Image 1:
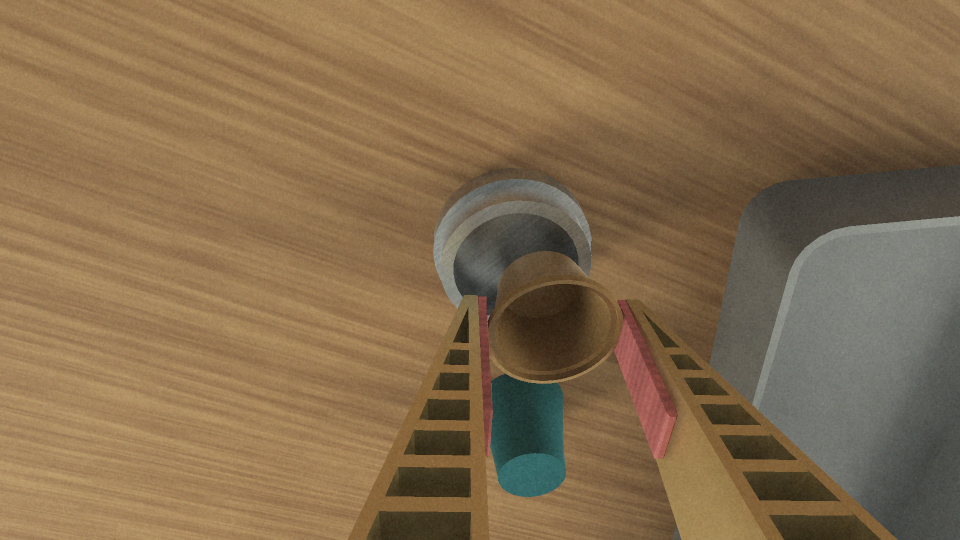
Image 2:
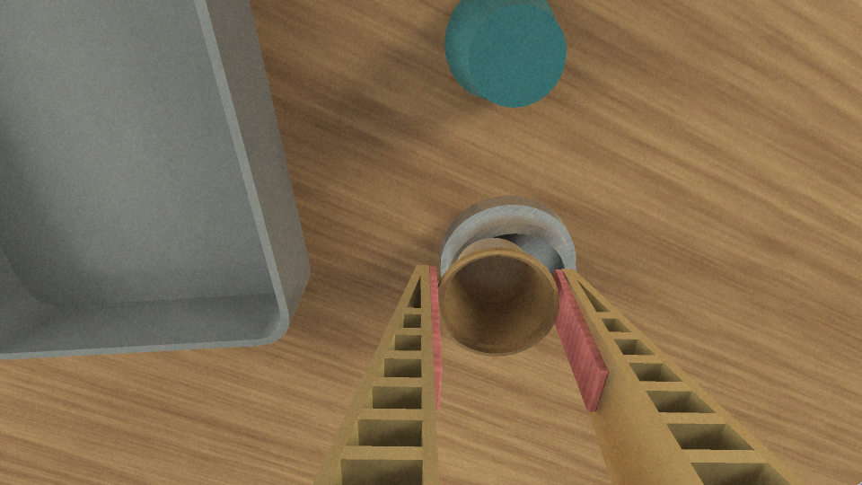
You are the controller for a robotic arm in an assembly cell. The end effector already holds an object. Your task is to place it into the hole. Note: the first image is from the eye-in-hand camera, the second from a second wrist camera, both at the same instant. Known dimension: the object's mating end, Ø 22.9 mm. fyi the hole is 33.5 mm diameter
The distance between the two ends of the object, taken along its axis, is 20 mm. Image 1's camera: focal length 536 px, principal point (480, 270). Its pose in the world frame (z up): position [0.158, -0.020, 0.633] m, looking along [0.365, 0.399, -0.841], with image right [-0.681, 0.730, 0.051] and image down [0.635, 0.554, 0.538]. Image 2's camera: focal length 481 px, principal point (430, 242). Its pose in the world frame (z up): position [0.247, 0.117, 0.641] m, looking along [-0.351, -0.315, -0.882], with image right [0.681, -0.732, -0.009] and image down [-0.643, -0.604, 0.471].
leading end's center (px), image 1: (540, 286)
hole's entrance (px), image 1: (516, 269)
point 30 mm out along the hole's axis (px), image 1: (530, 342)
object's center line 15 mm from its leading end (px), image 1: (551, 323)
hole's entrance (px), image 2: (511, 281)
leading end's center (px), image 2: (492, 271)
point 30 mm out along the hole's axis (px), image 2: (527, 344)
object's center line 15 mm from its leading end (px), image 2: (495, 297)
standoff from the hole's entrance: 2 mm
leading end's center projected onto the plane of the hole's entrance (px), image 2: (491, 268)
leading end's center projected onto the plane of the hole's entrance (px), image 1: (539, 282)

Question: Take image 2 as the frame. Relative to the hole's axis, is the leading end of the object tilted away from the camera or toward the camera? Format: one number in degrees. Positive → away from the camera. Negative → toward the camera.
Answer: 4

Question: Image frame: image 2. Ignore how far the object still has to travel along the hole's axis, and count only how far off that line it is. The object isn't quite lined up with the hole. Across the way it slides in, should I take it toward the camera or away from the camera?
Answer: away

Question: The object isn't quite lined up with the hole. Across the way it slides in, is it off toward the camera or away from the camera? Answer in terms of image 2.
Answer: toward

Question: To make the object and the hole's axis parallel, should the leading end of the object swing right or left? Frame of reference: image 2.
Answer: left
